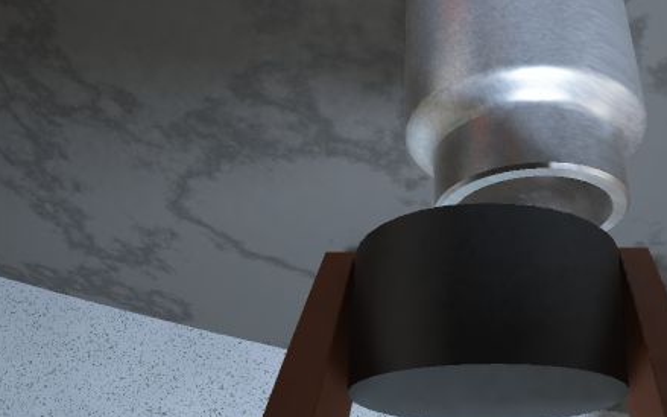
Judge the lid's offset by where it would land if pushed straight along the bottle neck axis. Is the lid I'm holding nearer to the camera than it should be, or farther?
It's nearer than it should be.
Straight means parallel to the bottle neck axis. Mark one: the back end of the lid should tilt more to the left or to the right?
right
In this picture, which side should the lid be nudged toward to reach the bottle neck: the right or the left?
It should be nudged toward the right.
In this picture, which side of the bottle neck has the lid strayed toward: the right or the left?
It has strayed toward the left.
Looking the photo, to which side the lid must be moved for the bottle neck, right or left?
Right
